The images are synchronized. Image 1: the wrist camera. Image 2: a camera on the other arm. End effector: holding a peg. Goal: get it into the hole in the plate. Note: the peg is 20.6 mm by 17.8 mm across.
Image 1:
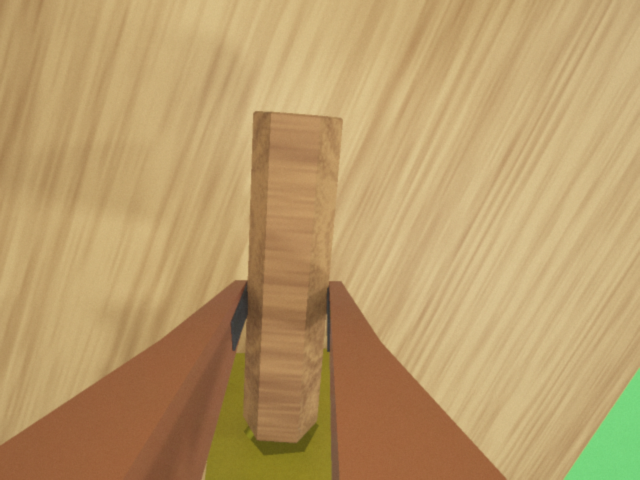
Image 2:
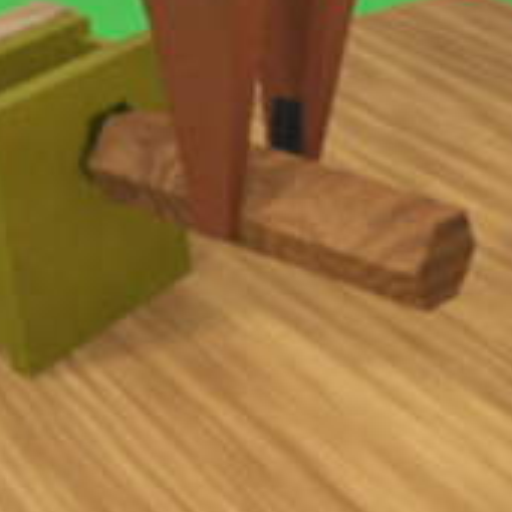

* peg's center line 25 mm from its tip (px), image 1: (284, 338)
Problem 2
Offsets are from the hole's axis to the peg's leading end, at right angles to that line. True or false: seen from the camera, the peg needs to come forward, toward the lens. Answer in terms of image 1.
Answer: True
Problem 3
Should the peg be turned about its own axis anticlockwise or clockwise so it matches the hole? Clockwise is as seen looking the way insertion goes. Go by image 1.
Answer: anticlockwise
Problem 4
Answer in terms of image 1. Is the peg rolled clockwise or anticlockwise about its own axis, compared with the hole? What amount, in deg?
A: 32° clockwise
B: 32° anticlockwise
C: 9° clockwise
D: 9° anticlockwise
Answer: C
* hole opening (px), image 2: (112, 148)
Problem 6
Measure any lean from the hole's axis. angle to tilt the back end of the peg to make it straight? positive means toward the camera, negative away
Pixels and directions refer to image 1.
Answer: +2°
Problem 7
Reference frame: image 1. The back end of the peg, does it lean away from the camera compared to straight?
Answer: Yes
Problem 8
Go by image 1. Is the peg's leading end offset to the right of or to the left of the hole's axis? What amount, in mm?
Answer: left, 0.5 mm
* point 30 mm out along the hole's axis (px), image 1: (283, 332)
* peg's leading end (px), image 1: (280, 419)
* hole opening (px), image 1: (281, 428)
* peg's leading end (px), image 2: (122, 153)
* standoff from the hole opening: 2.3 mm
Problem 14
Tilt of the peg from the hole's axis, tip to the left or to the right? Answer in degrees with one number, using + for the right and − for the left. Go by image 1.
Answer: -2
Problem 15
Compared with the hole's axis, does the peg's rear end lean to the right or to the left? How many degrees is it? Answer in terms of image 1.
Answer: right, 2°
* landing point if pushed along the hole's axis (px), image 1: (279, 426)
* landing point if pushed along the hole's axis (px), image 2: (114, 151)
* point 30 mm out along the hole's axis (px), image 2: (225, 178)
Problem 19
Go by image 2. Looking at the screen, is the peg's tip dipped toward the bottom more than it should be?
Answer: No
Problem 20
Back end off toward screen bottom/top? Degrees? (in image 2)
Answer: Toward screen bottom, 3°
